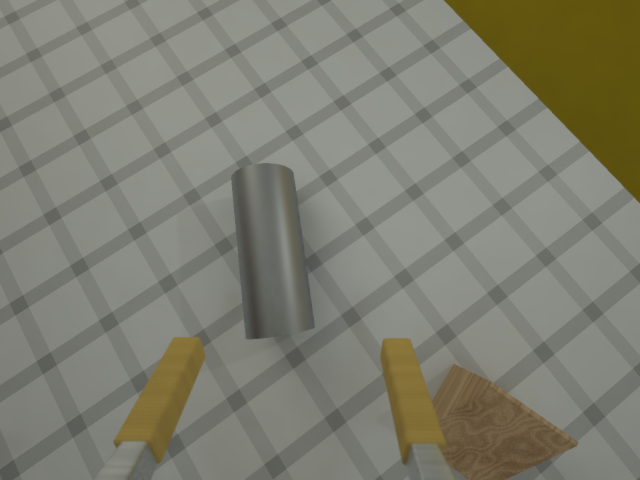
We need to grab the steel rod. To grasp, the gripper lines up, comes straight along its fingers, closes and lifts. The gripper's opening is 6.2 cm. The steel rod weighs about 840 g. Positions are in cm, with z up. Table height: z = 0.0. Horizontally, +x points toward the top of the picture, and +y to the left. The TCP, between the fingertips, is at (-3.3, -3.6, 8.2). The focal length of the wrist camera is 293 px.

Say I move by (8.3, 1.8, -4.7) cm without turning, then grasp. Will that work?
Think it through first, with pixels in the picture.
Open fingertips: (215, 180) and (325, 180)
Their height above the table: 3.5 cm
Way in: clear.
The fingers overlap it by 0.8 cm from their tips.
They meet a corner or a slope.
That's too steep for friction to hold.
Answer: No.

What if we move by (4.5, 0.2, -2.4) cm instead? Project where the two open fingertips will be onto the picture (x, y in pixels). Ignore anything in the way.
(227, 235) and (361, 236)

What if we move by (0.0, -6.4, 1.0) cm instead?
(393, 352) and (591, 353)

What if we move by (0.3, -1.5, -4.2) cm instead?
(267, 327) and (393, 328)

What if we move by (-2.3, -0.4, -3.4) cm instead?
(237, 388) and (376, 389)
